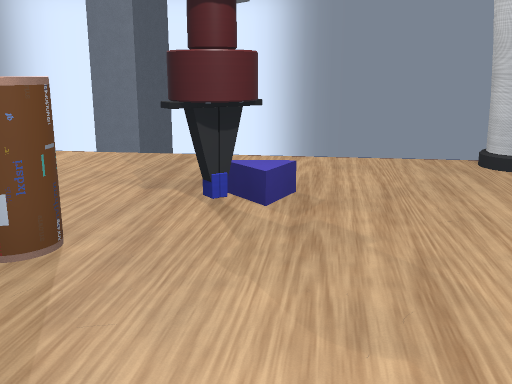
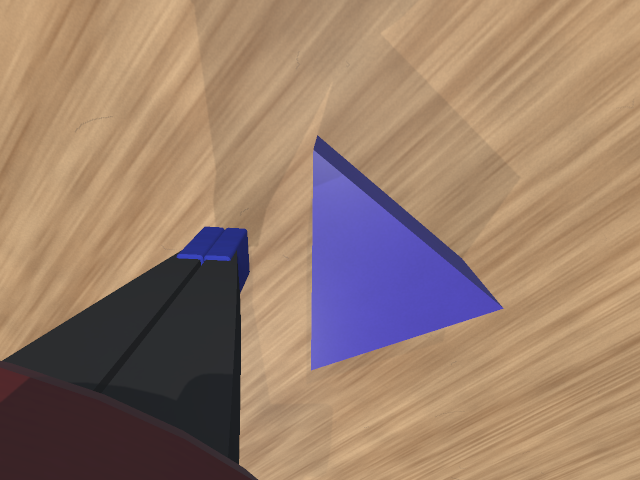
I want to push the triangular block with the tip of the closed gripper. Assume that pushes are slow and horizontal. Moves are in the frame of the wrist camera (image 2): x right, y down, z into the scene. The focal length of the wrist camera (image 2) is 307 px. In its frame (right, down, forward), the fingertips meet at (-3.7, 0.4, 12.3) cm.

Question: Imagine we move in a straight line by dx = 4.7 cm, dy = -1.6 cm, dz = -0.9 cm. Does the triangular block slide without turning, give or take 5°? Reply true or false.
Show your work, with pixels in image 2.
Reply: The push goes from (227, 250) to (345, 208).
In image 2, it goes mostly right.
The center of mass is at (370, 262). Projected to the push's height, it's at (367, 251).
The push's line passes above the center of mass.
Pushing right, above the center of mass, turns it clockwise.
Answer: false

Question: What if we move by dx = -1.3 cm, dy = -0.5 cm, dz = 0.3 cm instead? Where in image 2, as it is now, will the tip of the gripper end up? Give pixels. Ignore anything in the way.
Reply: (197, 239)
